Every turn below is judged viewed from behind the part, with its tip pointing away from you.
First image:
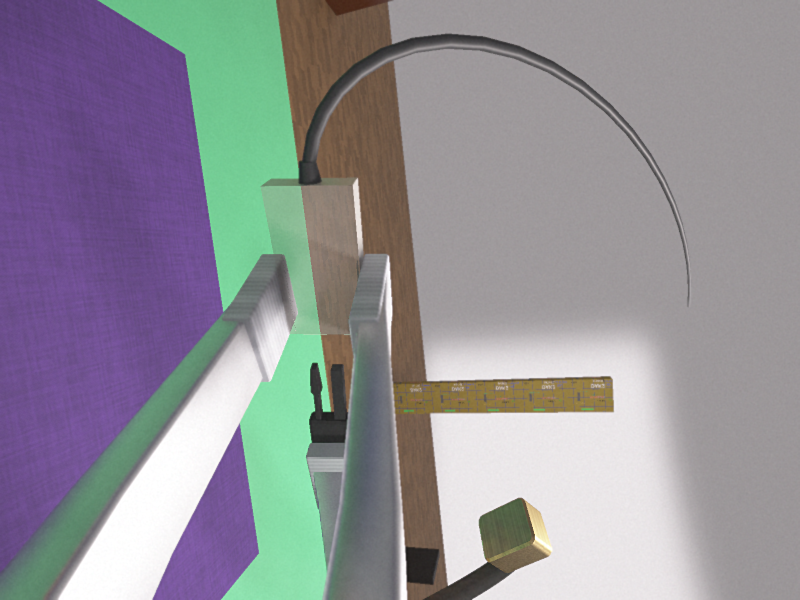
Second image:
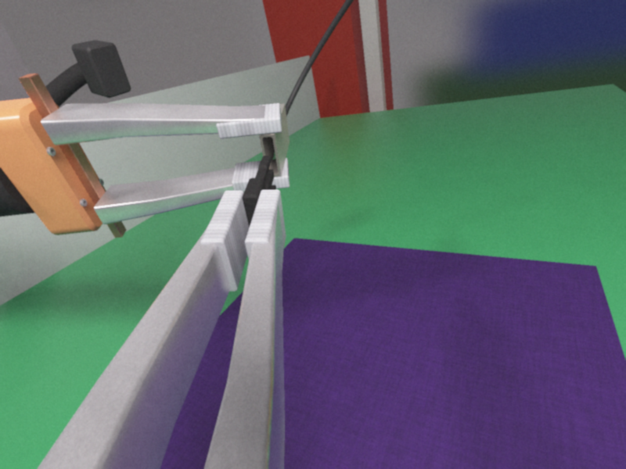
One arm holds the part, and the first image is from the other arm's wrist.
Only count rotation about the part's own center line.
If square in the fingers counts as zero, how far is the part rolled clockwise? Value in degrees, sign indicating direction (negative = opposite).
0.0
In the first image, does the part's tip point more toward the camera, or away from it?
Toward
